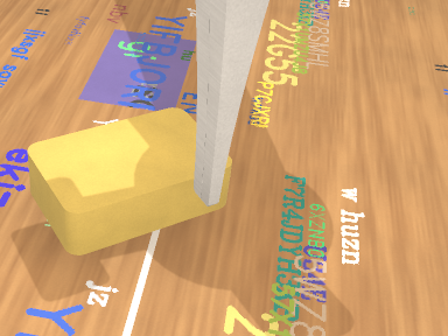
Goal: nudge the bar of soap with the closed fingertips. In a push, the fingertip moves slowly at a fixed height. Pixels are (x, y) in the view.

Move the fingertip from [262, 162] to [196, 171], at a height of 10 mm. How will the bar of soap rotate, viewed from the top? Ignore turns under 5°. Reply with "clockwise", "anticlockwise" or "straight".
straight
